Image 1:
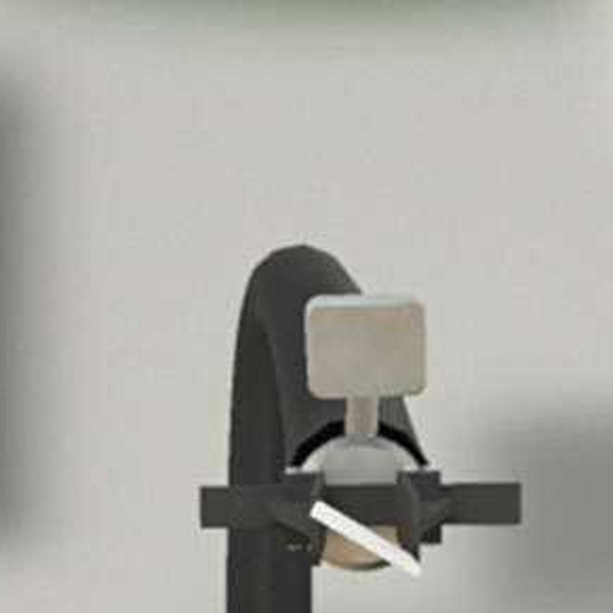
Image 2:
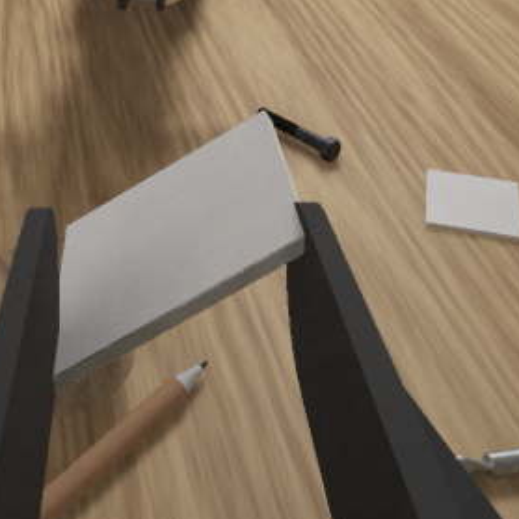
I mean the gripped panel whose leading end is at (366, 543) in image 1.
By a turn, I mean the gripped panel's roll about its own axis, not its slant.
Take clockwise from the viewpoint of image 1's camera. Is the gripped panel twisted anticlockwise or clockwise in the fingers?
clockwise
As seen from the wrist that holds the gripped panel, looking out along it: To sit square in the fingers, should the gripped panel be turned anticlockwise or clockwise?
clockwise
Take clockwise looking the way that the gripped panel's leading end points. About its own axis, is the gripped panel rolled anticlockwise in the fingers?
yes
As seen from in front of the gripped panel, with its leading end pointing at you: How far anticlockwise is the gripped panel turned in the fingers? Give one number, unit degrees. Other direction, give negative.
-31.4
